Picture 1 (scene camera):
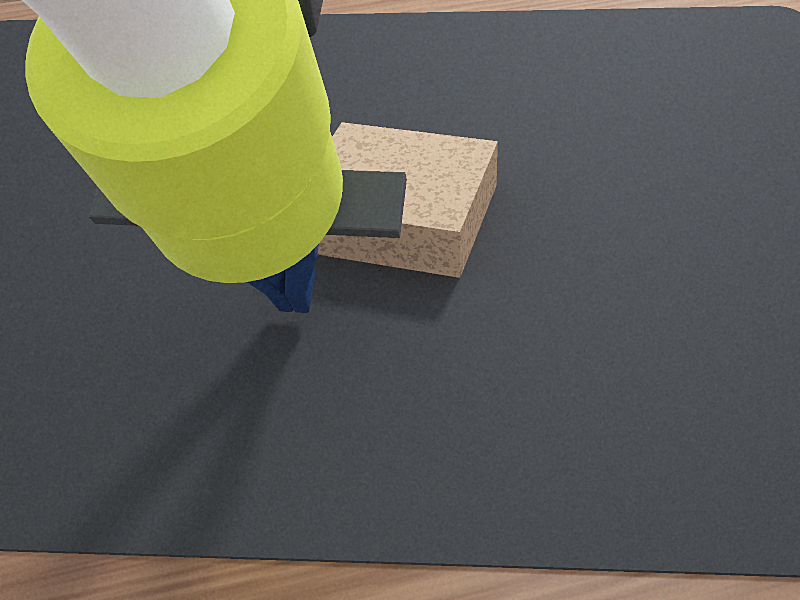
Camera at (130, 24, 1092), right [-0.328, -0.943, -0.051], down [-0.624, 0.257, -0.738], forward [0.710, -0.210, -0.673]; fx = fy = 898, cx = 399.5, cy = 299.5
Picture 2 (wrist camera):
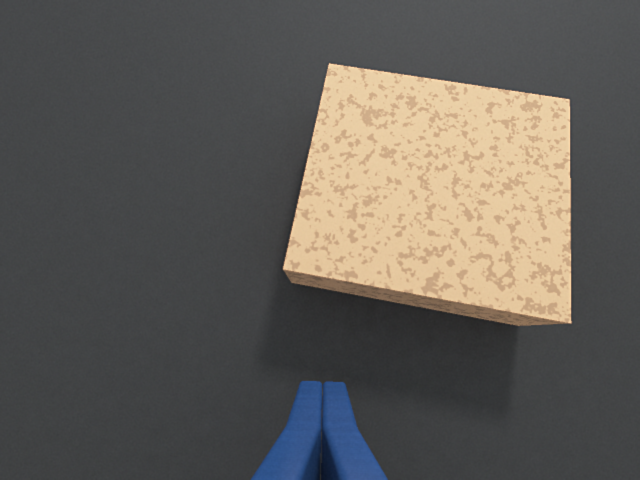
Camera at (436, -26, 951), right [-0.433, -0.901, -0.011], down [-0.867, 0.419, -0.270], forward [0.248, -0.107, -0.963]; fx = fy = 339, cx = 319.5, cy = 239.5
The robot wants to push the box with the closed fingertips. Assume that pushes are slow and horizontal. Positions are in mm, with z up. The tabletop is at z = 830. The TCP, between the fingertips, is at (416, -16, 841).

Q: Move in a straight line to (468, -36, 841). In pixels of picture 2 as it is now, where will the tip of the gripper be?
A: (309, 231)

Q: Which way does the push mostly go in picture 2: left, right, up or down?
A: up

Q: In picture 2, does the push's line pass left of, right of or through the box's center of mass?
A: Left of it

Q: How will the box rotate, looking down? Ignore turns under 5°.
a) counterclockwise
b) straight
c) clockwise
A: c
